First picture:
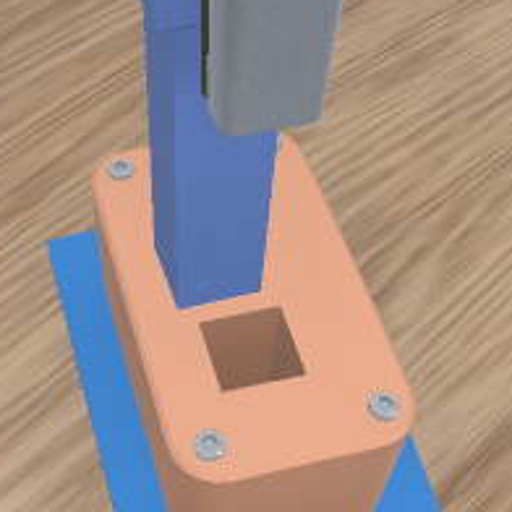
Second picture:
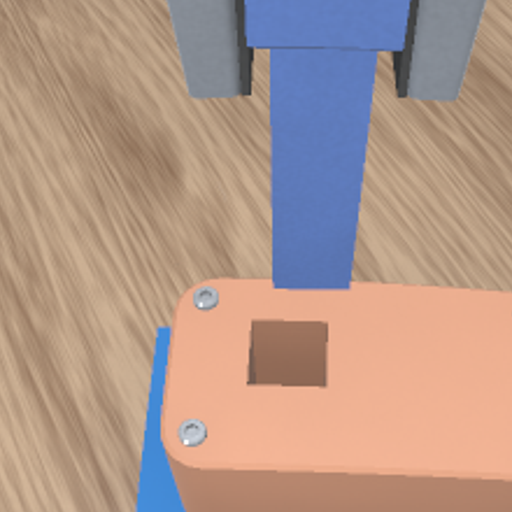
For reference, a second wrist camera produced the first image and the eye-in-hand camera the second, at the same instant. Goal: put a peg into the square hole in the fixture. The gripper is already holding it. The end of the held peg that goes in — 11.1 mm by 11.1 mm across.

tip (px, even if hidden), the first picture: [206, 272]
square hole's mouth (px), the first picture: [251, 348]
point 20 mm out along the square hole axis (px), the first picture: [260, 262]
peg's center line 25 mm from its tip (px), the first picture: [210, 133]
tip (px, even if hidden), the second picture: [310, 262]
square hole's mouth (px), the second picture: [288, 352]
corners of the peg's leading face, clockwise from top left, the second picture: [278, 238], [342, 239], [344, 288], [278, 288]
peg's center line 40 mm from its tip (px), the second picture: [321, 51]
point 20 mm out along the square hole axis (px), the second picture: [287, 278]
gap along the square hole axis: 16.0 mm
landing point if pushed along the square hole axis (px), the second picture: [308, 322]
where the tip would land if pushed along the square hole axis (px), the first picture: [205, 339]
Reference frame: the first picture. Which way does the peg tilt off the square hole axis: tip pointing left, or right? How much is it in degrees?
0°
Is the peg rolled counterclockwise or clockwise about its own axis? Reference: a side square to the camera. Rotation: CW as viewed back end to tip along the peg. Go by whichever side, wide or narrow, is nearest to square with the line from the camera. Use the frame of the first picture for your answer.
counterclockwise
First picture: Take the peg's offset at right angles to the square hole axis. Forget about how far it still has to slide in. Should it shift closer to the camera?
Yes
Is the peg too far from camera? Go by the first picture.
Yes
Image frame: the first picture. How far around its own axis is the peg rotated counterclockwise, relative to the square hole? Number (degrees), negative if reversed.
2
